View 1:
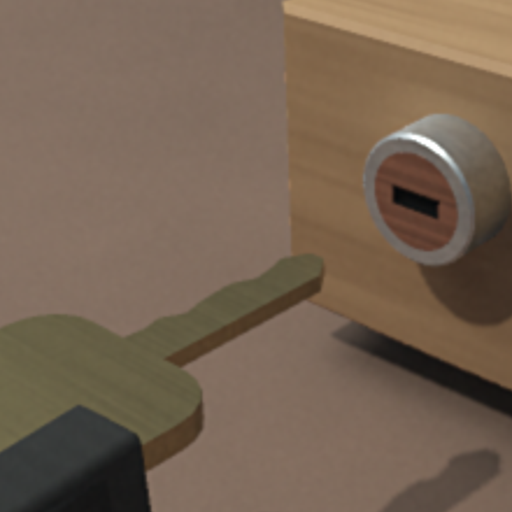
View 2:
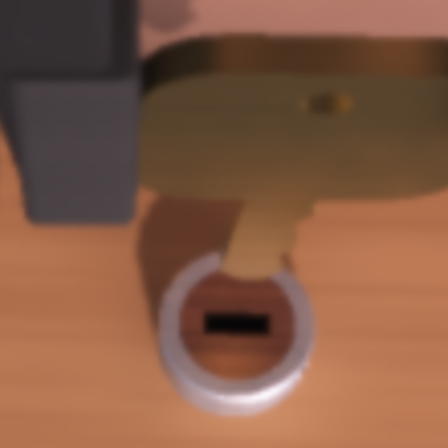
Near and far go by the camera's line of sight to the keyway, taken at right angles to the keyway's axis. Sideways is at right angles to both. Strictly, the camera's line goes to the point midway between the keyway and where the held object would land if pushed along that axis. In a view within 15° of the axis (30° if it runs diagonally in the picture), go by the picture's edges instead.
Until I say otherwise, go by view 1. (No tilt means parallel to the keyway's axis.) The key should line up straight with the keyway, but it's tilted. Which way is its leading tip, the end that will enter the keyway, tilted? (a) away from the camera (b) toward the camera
b
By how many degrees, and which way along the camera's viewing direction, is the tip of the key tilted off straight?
3° toward the camera
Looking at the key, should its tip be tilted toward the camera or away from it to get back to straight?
away
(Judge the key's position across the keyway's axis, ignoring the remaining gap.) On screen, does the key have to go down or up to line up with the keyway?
Up
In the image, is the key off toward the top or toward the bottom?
Bottom
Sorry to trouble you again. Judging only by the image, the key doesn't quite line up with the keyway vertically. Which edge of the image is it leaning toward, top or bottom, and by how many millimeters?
Bottom, 0.7 mm
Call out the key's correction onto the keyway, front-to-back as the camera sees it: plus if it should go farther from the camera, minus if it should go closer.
-0.9 mm
